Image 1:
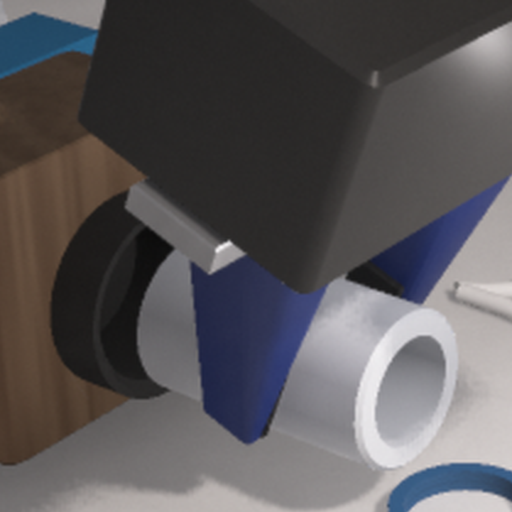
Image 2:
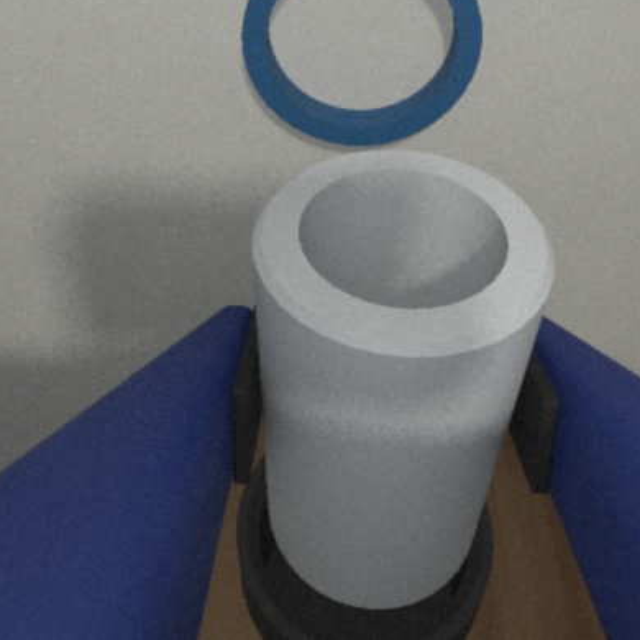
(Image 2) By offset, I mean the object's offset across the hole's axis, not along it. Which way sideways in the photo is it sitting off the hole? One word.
right
